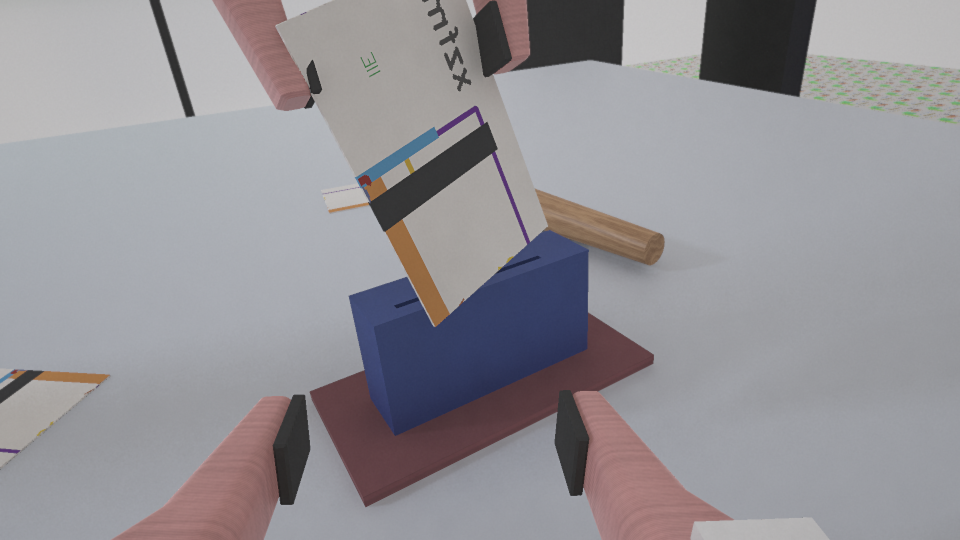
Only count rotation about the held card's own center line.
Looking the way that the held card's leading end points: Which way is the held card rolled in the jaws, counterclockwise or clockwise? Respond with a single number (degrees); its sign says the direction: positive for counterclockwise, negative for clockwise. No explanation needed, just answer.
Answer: 13
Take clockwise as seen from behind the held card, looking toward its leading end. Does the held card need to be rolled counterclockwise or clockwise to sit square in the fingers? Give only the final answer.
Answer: clockwise
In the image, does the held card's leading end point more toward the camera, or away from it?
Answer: away
